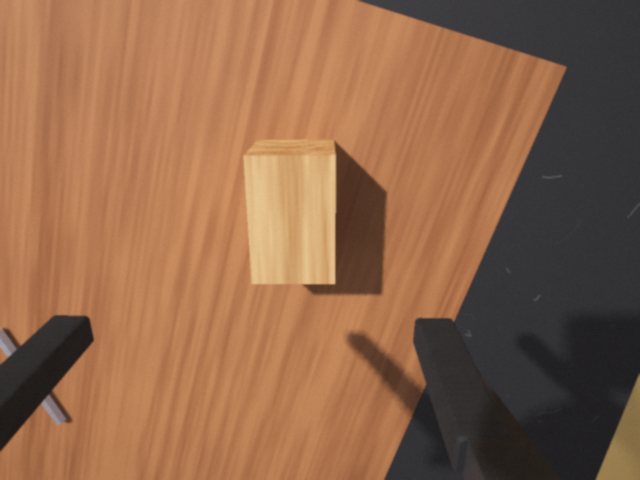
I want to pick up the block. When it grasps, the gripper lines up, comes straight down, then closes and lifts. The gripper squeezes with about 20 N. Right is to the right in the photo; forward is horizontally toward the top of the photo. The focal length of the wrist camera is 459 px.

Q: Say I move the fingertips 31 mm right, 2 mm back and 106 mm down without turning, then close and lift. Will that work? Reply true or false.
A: false

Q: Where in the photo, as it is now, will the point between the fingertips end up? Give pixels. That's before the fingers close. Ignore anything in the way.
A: (358, 205)

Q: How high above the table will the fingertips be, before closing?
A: 10 mm
